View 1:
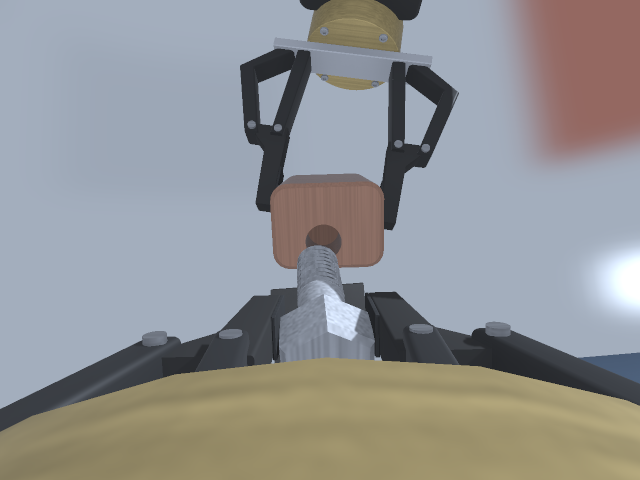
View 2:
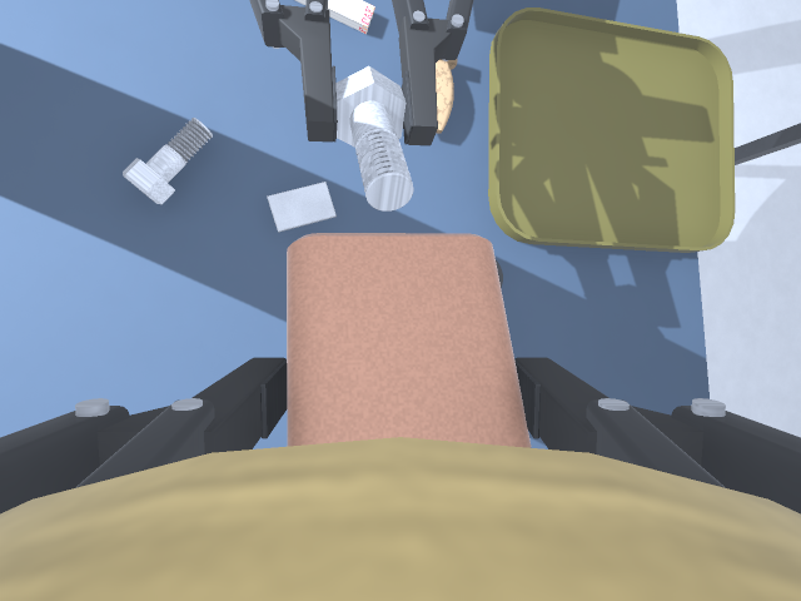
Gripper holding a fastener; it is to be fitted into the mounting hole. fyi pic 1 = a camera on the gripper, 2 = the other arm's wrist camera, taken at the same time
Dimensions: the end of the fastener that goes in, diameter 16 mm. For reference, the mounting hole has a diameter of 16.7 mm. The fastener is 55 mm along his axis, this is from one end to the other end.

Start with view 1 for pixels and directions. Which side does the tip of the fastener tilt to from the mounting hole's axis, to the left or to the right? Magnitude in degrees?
4° left
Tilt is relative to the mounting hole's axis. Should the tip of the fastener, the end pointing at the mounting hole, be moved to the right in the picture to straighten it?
Yes
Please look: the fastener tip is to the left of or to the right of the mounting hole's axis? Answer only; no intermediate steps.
left
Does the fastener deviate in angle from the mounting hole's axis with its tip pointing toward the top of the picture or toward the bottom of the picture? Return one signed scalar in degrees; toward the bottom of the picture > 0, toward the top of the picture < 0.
-15
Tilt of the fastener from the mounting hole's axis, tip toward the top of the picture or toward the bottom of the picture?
up
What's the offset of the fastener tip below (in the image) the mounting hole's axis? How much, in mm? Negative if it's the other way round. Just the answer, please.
1
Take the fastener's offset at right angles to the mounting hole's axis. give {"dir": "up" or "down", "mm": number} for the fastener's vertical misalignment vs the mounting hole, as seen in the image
{"dir": "down", "mm": 1}
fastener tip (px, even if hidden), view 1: (317, 262)
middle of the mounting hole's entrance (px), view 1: (323, 242)
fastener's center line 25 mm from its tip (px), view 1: (321, 301)
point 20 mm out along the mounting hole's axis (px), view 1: (323, 253)
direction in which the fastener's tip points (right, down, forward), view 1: [-0.06, -0.46, 0.89]
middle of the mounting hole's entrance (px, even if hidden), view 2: (390, 278)
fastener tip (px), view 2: (390, 193)
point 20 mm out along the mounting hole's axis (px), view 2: (384, 220)
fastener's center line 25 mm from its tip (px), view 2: (377, 146)
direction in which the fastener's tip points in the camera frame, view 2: [0.19, 0.78, -0.59]
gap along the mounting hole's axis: 30 mm
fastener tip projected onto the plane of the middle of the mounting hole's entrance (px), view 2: (399, 279)
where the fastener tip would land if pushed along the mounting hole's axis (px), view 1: (317, 244)
